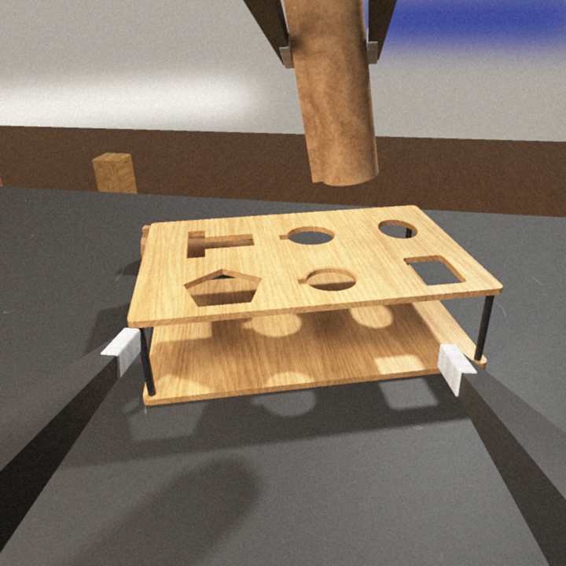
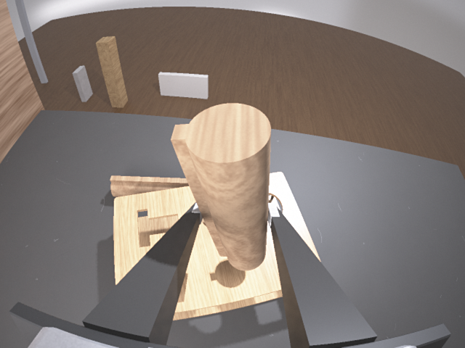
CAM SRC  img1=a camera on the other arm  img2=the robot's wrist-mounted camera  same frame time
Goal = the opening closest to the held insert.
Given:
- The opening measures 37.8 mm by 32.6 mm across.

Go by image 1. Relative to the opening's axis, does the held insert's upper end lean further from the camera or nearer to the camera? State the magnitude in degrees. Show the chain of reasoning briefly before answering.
If it were straight, the held insert would be seen about 74° from end-on
It's seen about 72° from end-on
Its upper end leans 74 - 72 = 2° nearer to the camera, so its leading end points further from the camera
So: nearer, 2 deg
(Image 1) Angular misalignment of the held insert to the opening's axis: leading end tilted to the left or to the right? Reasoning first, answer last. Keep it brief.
Leading end at (350, 175)
50 mm back along its center line: (338, 84)
If it were straight, that would be at (353, 82)
The difference has a component of 15.0 px to the left
At about 1.91 px/mm, that's 15.0 / 1.91 = 7.9 mm
Its upper end leans asin(7.9 / 50) = 9° that way, so its leading end points to the right
So: right
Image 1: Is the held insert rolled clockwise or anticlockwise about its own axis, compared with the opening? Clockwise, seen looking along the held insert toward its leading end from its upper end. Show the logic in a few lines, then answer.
Across its leading end, its midline runs from (317, 179) to (383, 171)
Matched to the opening, that would run from (318, 182) to (381, 168)
So it's rolled about 17° clockwise
So: clockwise
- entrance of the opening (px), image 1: (331, 278)
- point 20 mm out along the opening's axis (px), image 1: (331, 249)
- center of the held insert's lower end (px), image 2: (246, 252)
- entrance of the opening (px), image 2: (230, 272)
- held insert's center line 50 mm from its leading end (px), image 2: (242, 226)
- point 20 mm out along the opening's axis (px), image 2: (231, 267)
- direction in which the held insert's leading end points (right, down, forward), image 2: [0.08, 0.59, 0.80]
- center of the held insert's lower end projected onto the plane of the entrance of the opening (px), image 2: (239, 274)
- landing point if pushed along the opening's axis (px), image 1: (345, 280)
